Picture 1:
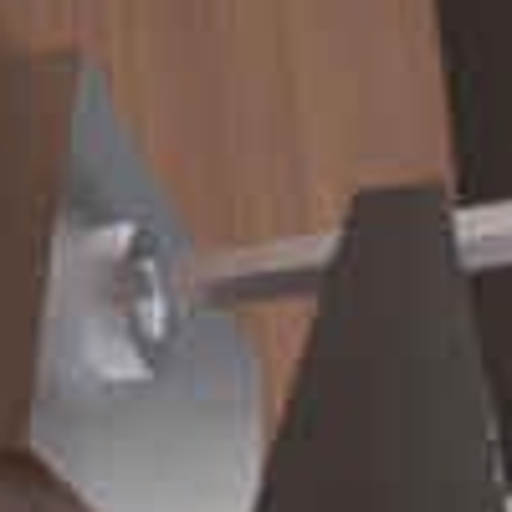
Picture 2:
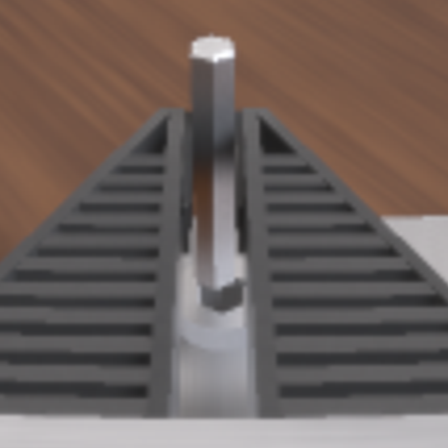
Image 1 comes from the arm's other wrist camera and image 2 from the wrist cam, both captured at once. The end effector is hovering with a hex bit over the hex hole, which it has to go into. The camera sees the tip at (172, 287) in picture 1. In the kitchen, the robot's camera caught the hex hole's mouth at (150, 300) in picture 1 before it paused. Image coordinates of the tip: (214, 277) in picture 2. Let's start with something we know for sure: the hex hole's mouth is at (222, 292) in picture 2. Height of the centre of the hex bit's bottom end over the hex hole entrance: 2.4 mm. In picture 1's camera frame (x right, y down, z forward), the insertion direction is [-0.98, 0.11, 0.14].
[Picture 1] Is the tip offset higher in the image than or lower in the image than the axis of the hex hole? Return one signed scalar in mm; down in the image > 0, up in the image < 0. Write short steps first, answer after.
Tip at (172, 287), hex hole at (150, 300)
Gap along the axis ≈ 2.4 mm
Pushed straight in, it lands at (147, 289)
Its miss has a component of 11.0 px up in the image
Scale that way ≈ 10.99 px/mm
Offset = 11.0 / 10.99 = 1.0 mm
Answer: -1.0
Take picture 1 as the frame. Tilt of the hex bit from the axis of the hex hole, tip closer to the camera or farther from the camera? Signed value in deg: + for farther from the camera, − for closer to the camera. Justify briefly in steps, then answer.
If it were straight, the hex bit would be seen about 73° from end-on
It's seen about 75° from end-on
Its back end leans 75 - 73 = 2° farther from the camera, so its tip points closer to the camera
Answer: -2
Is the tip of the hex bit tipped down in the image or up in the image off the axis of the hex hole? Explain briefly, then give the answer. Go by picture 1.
Tip at (172, 287)
20 mm back along its center line: (390, 252)
If it were straight, that would be at (391, 267)
The difference has a component of 14.5 px up in the image
At about 11.42 px/mm, that's 14.5 / 11.42 = 1.3 mm
Its back end leans asin(1.3 / 20) = 4° that way, so its tip points down in the image
Answer: Down
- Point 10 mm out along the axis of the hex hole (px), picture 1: (256, 291)
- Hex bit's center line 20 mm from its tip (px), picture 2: (213, 157)
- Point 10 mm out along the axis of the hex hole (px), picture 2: (222, 239)
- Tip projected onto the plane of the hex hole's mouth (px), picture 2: (214, 289)
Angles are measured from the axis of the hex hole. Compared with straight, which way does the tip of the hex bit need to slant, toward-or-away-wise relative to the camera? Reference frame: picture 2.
Away from the camera
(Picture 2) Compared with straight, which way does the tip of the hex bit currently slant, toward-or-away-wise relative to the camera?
Toward the camera
